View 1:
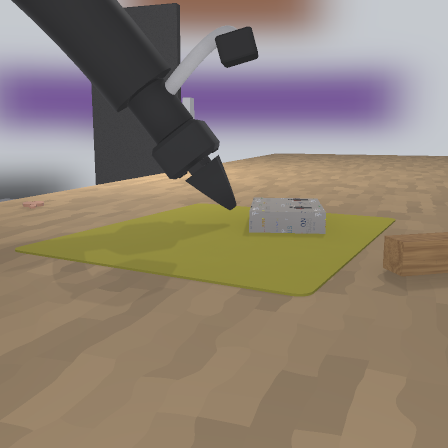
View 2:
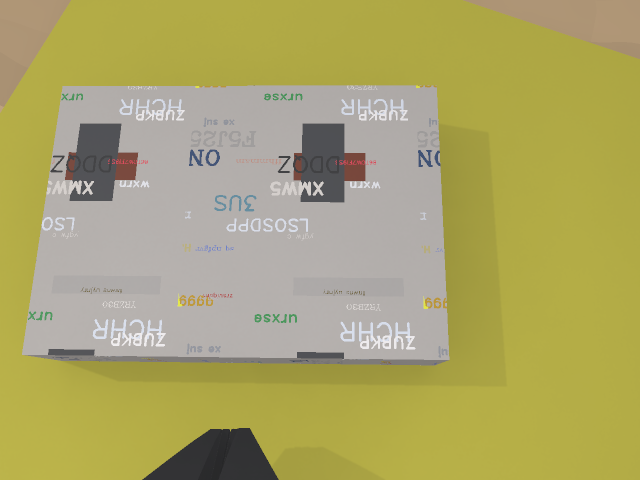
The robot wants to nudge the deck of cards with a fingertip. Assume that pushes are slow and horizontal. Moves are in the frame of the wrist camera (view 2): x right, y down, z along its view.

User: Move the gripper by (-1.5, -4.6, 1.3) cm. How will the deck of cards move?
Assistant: It slides, and turns clockwise by about 20° (seen from above).

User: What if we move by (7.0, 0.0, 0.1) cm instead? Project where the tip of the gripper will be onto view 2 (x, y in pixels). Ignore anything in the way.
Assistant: (548, 440)
